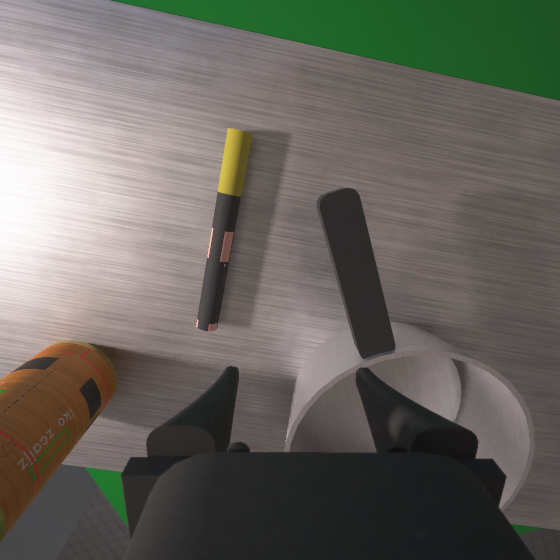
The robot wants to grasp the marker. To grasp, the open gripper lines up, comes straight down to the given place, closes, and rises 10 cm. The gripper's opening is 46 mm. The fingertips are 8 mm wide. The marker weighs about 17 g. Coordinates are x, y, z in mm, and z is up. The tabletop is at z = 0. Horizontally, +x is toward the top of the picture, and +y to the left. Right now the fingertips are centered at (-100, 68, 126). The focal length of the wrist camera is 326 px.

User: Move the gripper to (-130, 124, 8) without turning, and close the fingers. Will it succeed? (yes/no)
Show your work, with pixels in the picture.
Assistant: Open fingertips: (182, 324) and (242, 324)
Their height above the table: 8 mm
Way in: clear.
The fingers overlap it by 8 mm from their tips.
Width at the pads: 16 mm
Once gripped, the pads press on it about 5° from head-on.
Weight: about 17 g
Center of mass: (222, 236), 68 mm horizontally from the middle of where it's gripped
The pads can hold that.
Answer: yes
